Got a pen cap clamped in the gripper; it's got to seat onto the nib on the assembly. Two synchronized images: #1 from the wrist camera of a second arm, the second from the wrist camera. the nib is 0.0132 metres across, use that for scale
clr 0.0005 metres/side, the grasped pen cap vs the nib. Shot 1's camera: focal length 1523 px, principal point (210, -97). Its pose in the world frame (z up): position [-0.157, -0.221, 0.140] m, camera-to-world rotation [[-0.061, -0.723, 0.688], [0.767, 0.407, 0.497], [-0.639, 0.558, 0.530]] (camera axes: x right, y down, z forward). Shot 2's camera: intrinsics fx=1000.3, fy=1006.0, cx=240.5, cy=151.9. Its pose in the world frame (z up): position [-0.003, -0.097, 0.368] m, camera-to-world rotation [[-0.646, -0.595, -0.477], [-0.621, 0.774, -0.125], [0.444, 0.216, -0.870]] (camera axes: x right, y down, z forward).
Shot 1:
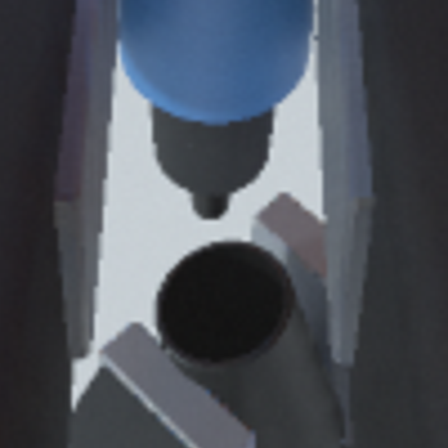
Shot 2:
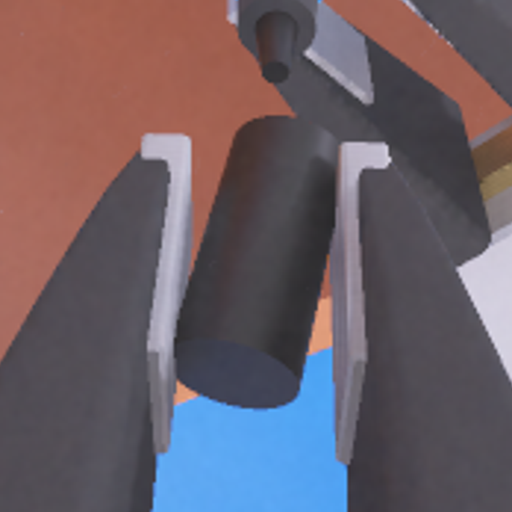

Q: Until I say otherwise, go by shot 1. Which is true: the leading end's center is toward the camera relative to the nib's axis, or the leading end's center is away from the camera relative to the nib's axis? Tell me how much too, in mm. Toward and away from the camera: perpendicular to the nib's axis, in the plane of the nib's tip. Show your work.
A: Shot 1: leading end at (222, 302), nib at (210, 204)
Shot 2: leading end at (289, 153), nib at (275, 72)
Let g be the gap along the axis, d the offset away from shot 1's camera, and s the offset to the right in shot 1
s ≈ 1.7 mm
In shot 1 it looks 10.6 mm out along the axis: 0.54 g - 0.84 d + 0.01 s = 10.6
In shot 2 it looks 2.3 mm across the axis (right is positive): -0.72 d - 0.7 s = 2.3
Solving: g = 12.1 mm, d = -4.8 mm
So: 4.8 mm toward

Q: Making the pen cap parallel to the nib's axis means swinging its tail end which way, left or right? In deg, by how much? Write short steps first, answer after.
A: Leading end at (222, 302)
30 mm back along its center line: (277, 417)
If it were straight, that would be at (217, 422)
The difference has a component of 59.6 px right
At about 7.99 px/mm, that's 59.6 / 7.99 = 7.5 mm
Its tail end leans asin(7.5 / 30) = 14° that way, so its leading end points left
So: 14° left

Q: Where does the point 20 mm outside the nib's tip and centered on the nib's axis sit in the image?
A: (207, 297)

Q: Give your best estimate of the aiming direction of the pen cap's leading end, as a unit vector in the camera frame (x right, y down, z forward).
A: [-0.23, -0.66, -0.71]

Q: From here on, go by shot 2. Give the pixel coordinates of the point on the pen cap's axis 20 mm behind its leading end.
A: (257, 277)

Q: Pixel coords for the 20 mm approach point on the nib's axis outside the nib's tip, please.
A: (272, 167)

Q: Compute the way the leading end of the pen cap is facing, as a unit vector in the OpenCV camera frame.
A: [0.23, -0.75, 0.62]

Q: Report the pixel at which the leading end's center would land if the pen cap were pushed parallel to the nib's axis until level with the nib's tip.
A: (290, 99)

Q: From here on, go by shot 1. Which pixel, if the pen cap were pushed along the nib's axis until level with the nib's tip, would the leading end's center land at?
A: (224, 245)
